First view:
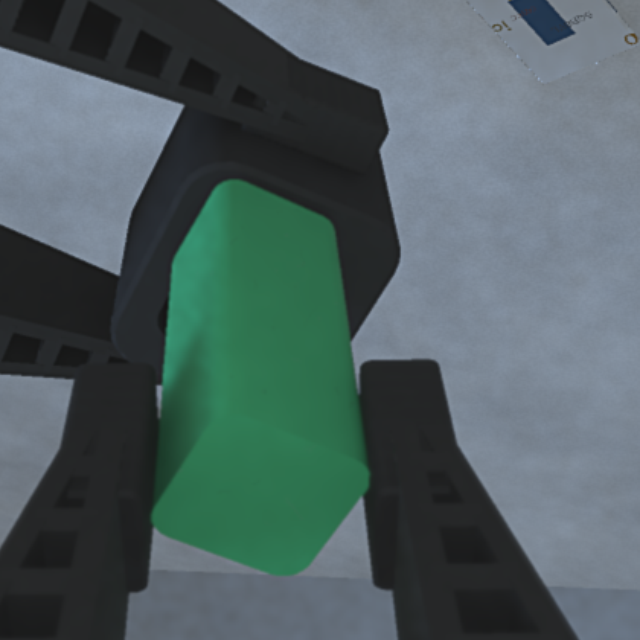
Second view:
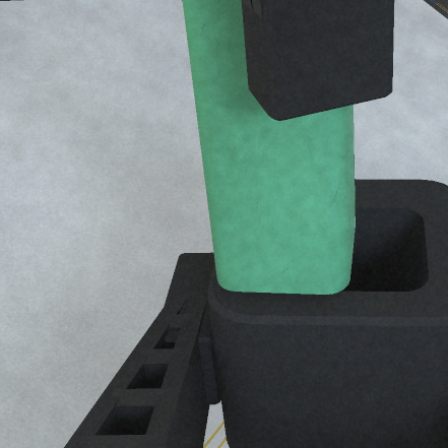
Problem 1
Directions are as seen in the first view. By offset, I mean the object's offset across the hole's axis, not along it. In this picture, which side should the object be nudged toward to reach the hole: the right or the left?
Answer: It should be nudged toward the left.
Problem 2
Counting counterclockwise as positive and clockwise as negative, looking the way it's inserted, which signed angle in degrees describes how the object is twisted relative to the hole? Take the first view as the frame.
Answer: -2°
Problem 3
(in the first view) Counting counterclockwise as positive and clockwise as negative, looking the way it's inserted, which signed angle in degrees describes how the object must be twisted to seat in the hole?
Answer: 2°
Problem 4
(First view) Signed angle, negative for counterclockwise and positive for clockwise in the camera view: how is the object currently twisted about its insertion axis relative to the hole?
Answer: 2°
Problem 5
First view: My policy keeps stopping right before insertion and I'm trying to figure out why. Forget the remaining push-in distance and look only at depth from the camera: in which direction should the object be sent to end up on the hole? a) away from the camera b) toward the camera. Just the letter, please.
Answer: a
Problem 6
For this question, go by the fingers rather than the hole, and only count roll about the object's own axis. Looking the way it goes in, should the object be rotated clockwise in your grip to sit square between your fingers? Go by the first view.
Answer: No
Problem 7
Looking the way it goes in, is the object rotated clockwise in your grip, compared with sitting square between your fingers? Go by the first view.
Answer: Yes
